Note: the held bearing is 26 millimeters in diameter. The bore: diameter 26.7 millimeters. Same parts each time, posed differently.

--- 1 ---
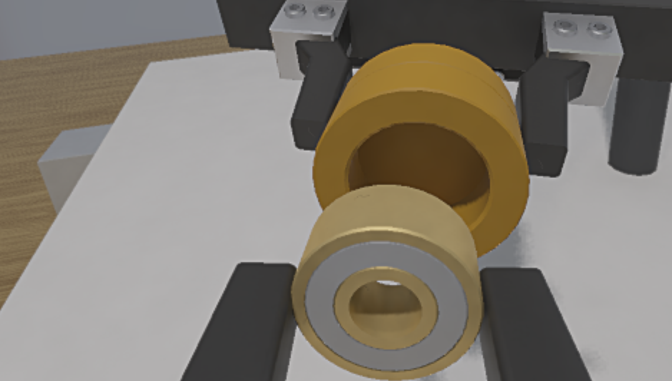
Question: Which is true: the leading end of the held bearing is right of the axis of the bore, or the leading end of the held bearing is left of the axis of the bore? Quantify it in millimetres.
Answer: 2.6 mm left
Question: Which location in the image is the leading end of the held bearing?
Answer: (391, 258)
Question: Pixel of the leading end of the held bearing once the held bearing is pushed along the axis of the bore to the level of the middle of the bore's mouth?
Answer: (403, 186)
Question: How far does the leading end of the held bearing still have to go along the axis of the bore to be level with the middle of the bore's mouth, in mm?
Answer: 19.2 mm

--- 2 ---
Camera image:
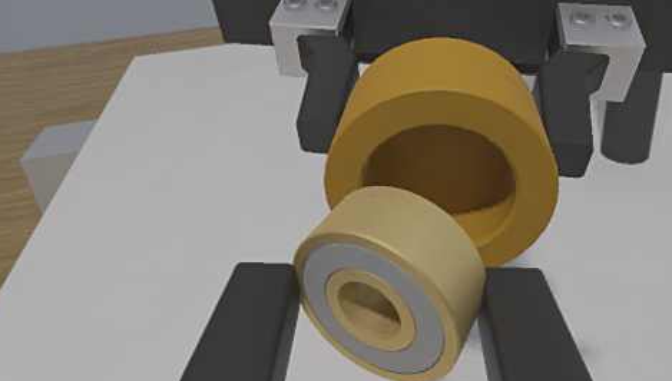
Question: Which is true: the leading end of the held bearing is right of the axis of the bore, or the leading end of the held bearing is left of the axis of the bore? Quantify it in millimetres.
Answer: 4.9 mm left
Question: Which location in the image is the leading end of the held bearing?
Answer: (403, 259)
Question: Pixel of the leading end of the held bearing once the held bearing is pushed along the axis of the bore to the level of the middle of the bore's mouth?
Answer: (409, 201)
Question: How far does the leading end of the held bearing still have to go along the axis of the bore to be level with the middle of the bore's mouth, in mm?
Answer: 14.2 mm

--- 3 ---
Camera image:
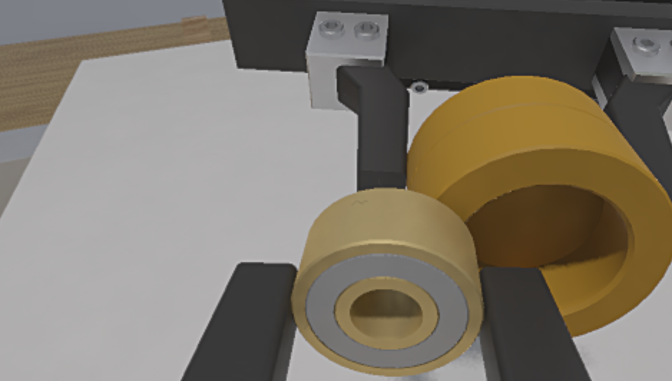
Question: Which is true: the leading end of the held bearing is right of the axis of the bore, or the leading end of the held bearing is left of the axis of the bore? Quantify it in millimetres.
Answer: 22.7 mm left
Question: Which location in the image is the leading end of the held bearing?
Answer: (389, 257)
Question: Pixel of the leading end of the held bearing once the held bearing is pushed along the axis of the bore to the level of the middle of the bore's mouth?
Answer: (389, 252)
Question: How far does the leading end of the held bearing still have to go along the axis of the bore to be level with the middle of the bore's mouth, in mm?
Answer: 0.9 mm

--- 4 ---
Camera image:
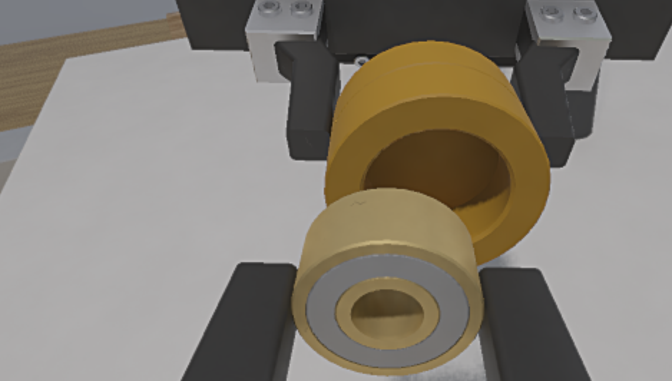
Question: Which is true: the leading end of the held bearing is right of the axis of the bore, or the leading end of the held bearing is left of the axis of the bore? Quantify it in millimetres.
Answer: 9.1 mm left
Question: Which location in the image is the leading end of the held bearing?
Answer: (387, 256)
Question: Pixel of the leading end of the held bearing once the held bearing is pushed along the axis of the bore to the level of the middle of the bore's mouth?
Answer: (386, 194)
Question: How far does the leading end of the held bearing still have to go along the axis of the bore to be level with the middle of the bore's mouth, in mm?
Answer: 15.0 mm

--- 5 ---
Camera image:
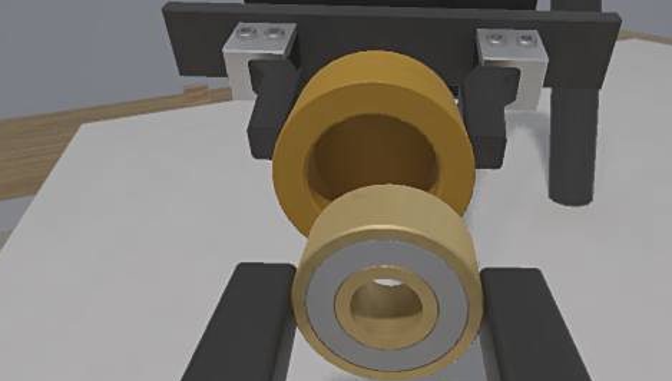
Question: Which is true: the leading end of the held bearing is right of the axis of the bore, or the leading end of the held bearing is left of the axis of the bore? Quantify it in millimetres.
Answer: 3.5 mm right
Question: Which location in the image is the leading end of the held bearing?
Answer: (390, 259)
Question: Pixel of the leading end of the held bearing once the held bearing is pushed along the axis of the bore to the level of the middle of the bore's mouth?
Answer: (390, 182)
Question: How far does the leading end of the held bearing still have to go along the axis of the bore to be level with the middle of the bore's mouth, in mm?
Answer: 24.3 mm

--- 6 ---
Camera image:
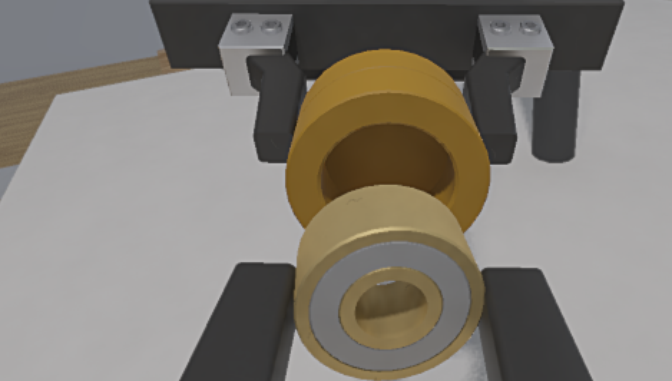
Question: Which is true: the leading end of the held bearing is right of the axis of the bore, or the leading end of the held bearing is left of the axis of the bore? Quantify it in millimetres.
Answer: 1.9 mm left
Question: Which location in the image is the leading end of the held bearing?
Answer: (382, 258)
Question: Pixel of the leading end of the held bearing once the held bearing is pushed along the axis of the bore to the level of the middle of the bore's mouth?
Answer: (378, 176)
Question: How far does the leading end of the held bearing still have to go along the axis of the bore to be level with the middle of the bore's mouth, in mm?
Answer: 23.0 mm

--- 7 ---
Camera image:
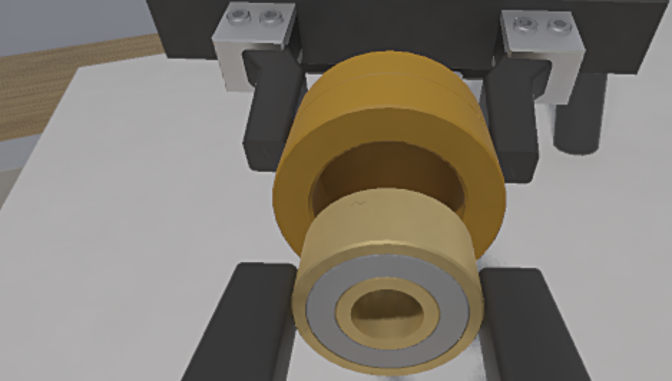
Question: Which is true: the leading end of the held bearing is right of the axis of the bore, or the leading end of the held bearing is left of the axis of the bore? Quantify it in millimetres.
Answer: 0.0 mm
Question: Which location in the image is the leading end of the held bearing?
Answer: (387, 256)
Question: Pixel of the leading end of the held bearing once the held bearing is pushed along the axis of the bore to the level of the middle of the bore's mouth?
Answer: (388, 209)
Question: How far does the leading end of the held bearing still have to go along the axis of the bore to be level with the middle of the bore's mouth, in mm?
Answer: 11.4 mm

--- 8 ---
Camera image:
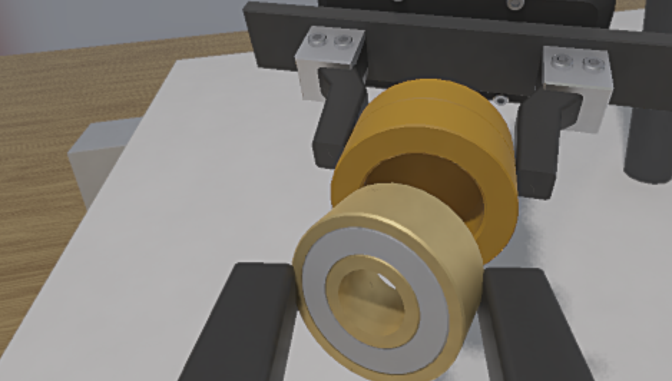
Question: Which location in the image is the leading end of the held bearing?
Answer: (400, 262)
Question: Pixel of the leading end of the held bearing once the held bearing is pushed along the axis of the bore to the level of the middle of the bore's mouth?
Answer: (422, 161)
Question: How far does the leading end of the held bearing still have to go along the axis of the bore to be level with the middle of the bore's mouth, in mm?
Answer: 29.0 mm
